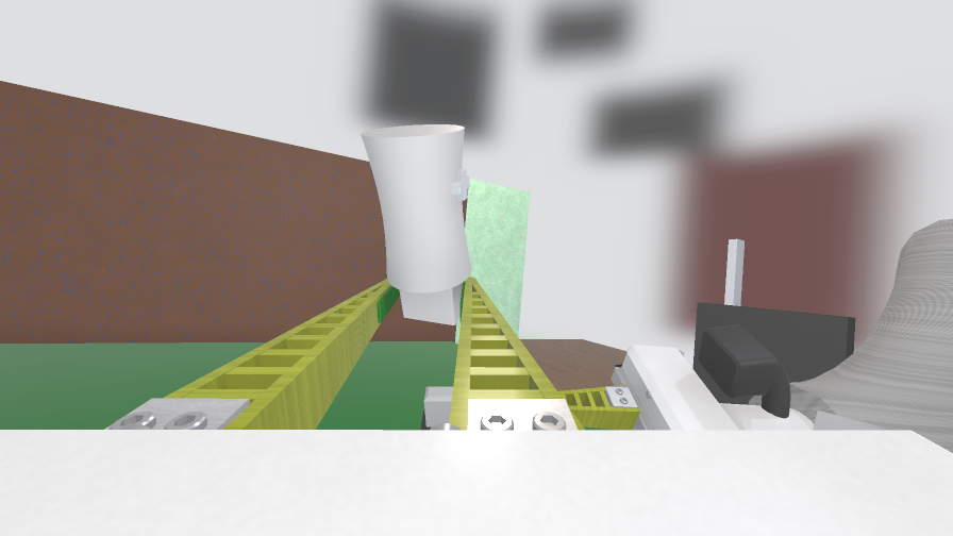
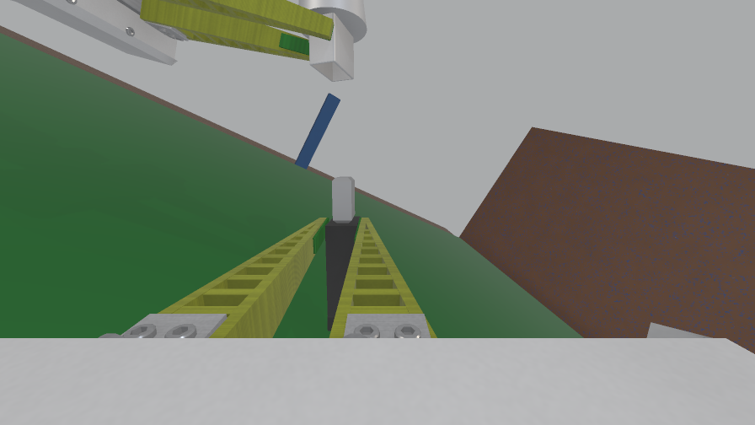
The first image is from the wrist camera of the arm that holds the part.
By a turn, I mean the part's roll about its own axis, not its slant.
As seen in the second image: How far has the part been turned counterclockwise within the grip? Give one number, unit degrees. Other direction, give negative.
18

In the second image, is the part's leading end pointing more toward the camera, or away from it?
Toward

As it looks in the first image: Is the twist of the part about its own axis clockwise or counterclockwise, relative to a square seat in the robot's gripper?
Clockwise

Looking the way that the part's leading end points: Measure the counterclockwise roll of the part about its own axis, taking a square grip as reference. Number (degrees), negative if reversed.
-18

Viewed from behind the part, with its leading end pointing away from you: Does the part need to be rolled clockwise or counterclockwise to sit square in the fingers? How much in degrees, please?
18 degrees counterclockwise
